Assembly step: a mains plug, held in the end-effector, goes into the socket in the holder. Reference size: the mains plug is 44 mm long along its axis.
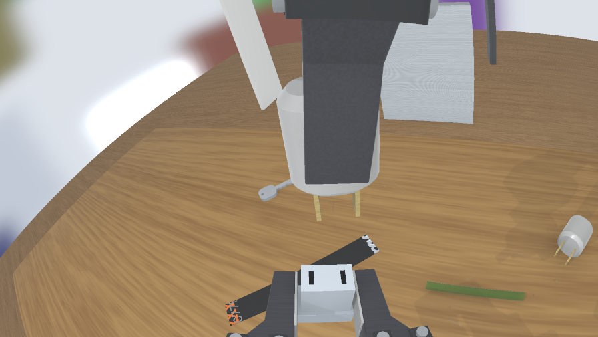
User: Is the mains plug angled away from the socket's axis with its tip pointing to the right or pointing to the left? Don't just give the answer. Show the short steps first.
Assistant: Tip at [337, 213]
10 mm back along its center line: [335, 189]
If it were straight, that would be at [340, 188]
The difference has a component of 4.3 px to the left
At about 3.19 px/mm, that's 4.3 / 3.19 = 1.3 mm
Its rear end leans asin(1.3 / 10) = 7° that way, so its tip points to the right
So: right

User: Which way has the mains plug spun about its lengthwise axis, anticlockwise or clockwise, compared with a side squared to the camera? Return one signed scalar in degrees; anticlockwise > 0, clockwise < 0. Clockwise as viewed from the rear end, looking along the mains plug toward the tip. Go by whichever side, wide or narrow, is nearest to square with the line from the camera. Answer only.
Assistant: 3

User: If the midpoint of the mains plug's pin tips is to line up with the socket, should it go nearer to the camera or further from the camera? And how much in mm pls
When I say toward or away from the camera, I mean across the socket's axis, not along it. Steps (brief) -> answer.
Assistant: Tip at [337, 213], socket at [327, 277]
Gap along the axis ≈ 30.9 mm
Pushed straight in, it lands at [331, 270]
Its miss has a component of 7.6 px further from the camera
Scale that way ≈ 1.96 px/mm
Offset = 7.6 / 1.96 = 3.9 mm
So: nearer, 3.9 mm

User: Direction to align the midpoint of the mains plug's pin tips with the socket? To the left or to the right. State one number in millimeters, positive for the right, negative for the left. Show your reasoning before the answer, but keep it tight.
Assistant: Tip at [337, 213], socket at [327, 277]
Gap along the axis ≈ 30.9 mm
Pushed straight in, it lands at [331, 270]
Its miss has a component of 2.9 px to the right
Scale that way ≈ 2.5 px/mm
Offset = 2.9 / 2.5 = 1.2 mm
So: -1.2

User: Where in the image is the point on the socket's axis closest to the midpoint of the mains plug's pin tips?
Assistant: [333, 220]

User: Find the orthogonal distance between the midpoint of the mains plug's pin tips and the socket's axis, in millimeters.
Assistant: 4.0 mm

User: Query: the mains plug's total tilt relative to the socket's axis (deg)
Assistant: 8°
